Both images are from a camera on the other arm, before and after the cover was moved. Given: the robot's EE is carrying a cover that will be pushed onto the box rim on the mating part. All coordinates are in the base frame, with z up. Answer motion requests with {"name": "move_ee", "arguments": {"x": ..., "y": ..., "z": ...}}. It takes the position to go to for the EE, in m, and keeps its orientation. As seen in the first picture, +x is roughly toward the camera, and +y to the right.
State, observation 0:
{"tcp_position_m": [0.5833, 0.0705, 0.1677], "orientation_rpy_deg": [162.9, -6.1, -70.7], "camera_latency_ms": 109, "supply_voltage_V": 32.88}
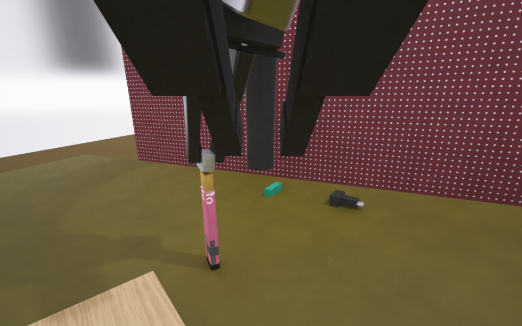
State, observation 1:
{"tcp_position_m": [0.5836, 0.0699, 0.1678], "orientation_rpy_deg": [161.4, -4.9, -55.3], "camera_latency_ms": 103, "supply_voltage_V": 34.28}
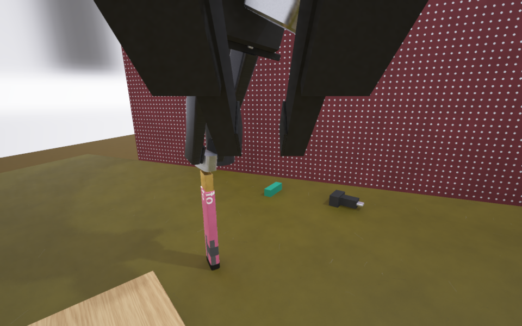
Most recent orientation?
[161.4, -4.9, -55.3]
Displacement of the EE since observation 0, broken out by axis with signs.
[0.0003, -0.0006, 0.0001]
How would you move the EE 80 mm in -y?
{"name": "move_ee", "arguments": {"x": 0.5836, "y": -0.0101, "z": 0.1678}}
